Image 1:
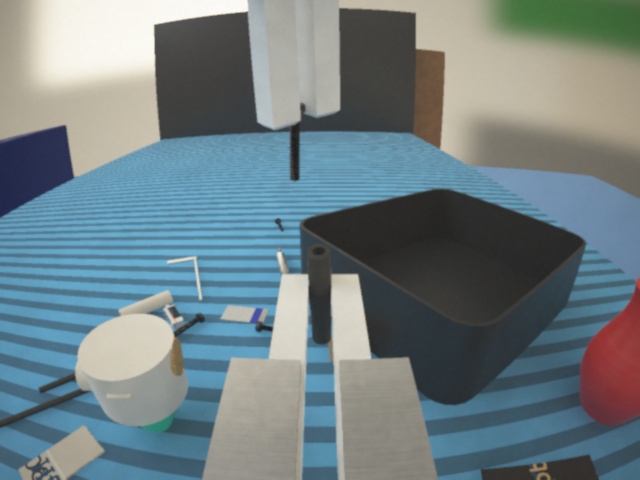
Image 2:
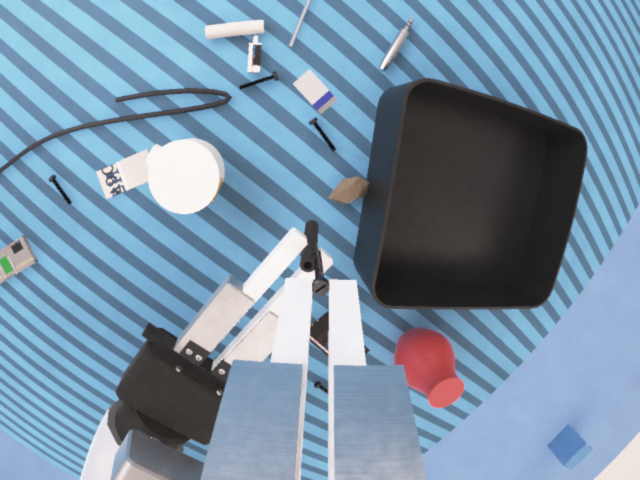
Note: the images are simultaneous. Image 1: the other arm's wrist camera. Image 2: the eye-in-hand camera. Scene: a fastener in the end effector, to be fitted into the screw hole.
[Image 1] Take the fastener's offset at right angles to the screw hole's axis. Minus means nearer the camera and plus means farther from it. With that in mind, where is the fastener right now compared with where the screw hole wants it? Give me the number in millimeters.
+18.9 mm
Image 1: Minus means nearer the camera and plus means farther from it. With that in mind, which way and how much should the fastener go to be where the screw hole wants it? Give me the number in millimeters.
-18.9 mm
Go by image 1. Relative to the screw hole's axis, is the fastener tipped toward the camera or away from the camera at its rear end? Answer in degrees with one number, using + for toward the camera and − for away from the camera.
-3
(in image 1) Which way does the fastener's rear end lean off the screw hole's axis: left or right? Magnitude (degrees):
Right, 3°
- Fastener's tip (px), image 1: (294, 179)
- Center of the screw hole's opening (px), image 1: (318, 250)
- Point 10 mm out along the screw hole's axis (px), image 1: (317, 229)
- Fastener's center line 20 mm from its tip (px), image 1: (294, 130)
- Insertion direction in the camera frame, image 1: [0.03, 0.80, 0.60]
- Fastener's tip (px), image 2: (317, 253)
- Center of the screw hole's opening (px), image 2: (308, 265)
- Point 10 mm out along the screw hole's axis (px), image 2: (307, 275)
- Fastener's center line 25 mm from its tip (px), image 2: (320, 281)
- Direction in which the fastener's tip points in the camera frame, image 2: [-0.06, -0.45, 0.89]
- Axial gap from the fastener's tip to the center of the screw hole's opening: 20.9 mm
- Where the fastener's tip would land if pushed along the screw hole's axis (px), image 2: (318, 234)
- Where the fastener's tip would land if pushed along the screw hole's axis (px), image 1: (297, 223)
